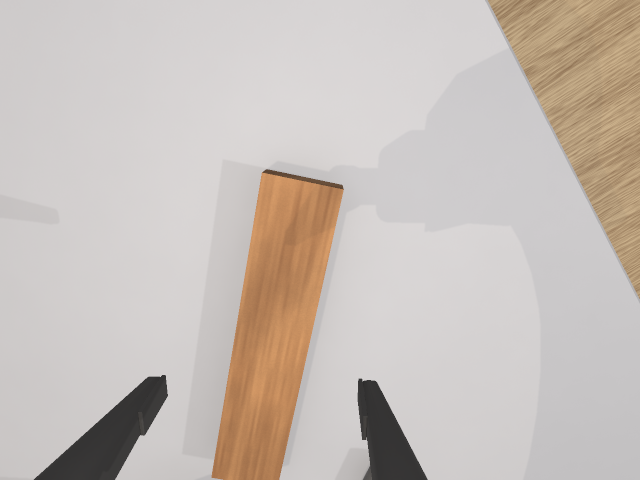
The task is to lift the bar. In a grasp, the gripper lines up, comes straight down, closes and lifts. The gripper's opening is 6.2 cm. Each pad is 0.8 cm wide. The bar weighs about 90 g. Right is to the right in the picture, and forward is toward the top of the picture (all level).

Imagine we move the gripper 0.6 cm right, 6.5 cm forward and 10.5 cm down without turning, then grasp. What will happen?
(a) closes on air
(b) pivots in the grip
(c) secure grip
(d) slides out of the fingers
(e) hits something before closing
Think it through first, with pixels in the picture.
Open fingertips: (239, 158) and (356, 159)
Their height above the table: 0.9 cm
Way in: clear.
Between the pads: nothing. They close 0.2 cm to the side of it.
Answer: a
